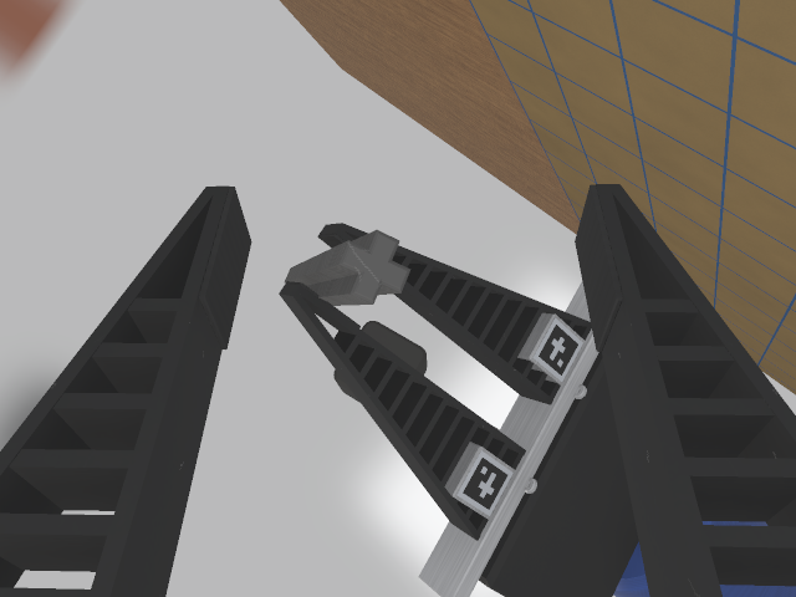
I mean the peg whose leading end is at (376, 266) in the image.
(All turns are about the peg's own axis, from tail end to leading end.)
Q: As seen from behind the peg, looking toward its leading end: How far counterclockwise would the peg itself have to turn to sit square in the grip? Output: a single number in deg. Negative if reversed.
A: 11
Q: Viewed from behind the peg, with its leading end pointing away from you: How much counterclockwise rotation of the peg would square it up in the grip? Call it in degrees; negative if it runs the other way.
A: 11
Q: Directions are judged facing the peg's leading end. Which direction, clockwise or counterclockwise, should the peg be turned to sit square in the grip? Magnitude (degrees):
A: clockwise, 11 degrees
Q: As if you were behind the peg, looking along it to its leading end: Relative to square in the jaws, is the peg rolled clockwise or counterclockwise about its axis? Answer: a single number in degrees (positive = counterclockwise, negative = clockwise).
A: -11
